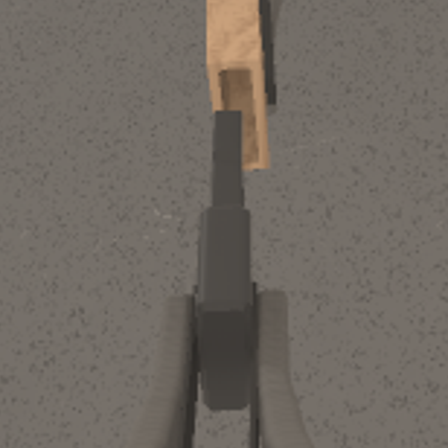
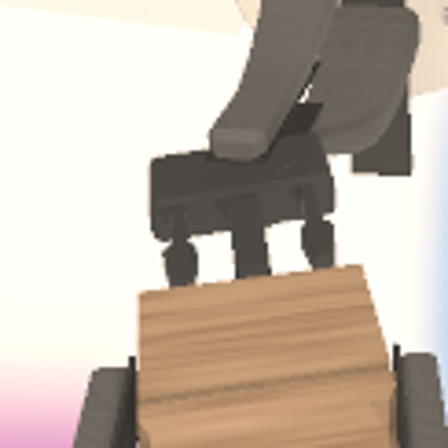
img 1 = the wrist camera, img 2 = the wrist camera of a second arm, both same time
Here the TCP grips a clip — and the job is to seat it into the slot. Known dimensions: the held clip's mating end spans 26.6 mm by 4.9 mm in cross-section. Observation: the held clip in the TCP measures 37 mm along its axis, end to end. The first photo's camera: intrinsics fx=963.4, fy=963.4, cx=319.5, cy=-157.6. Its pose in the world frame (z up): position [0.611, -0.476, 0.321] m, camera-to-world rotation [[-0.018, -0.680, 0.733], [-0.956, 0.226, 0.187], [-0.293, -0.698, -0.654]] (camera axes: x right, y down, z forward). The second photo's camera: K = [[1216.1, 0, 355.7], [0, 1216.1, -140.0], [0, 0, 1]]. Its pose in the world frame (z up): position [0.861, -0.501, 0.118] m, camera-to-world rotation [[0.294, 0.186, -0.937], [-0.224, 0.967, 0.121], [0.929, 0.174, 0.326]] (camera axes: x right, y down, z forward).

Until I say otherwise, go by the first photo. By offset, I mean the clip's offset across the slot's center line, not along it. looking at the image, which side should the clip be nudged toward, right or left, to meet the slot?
right
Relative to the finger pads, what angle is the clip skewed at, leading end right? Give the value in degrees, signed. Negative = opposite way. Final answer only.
0
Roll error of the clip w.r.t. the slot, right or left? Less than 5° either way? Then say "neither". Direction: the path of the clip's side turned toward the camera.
neither
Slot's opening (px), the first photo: (239, 118)
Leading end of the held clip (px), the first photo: (229, 155)
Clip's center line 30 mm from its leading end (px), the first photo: (226, 318)
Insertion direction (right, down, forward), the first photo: [-0.09, -0.58, 0.81]
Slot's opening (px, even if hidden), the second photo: (252, 307)
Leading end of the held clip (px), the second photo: (254, 281)
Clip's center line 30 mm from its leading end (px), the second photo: (240, 180)
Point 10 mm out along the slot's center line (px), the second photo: (246, 265)
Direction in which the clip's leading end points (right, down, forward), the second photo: [0.16, 0.24, -0.96]
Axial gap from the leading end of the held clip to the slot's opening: 9 mm
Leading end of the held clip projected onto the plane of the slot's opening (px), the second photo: (260, 318)
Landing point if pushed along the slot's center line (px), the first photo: (228, 116)
